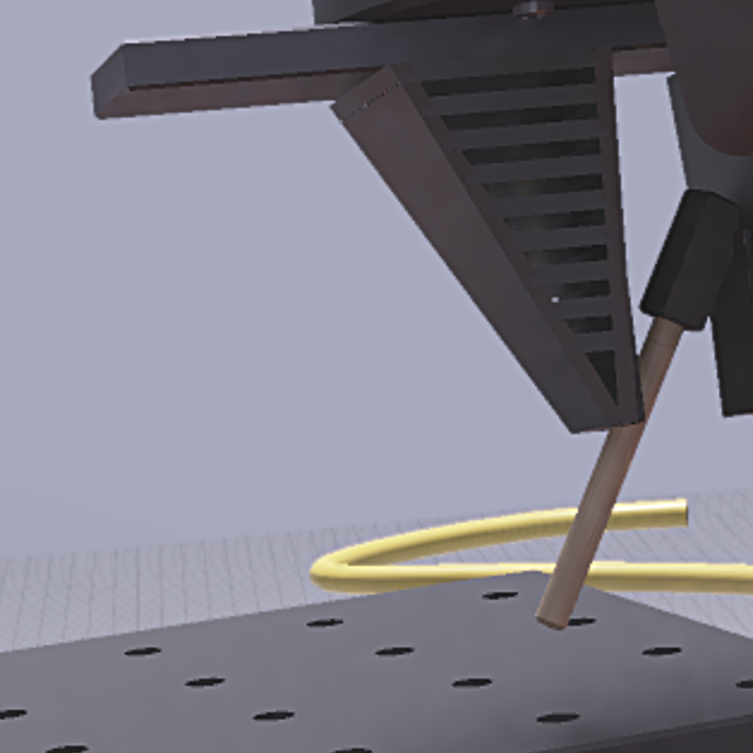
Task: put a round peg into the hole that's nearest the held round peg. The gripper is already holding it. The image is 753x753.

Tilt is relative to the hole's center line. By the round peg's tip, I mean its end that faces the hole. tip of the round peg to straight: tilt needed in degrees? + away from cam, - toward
+12°
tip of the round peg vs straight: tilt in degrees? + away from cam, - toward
-12°
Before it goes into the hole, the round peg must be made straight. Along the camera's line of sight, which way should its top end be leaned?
Toward the camera
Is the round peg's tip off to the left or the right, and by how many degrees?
The left, 27°
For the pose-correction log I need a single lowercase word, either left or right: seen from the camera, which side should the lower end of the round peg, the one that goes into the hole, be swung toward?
right
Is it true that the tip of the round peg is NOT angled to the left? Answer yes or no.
no
